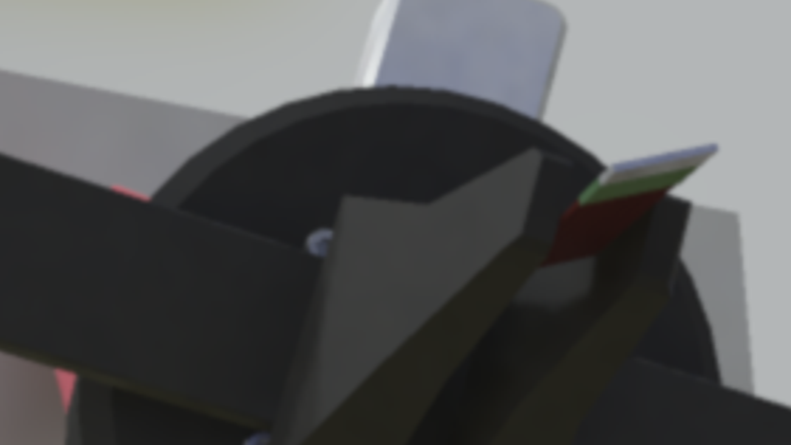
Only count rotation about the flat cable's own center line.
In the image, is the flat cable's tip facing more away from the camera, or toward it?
toward

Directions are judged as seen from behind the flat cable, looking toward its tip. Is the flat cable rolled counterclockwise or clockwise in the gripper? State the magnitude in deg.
clockwise, 31°

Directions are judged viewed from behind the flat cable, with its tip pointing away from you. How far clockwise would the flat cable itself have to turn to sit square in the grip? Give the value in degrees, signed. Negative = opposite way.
-31

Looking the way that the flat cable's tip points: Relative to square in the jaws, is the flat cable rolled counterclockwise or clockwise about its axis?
clockwise
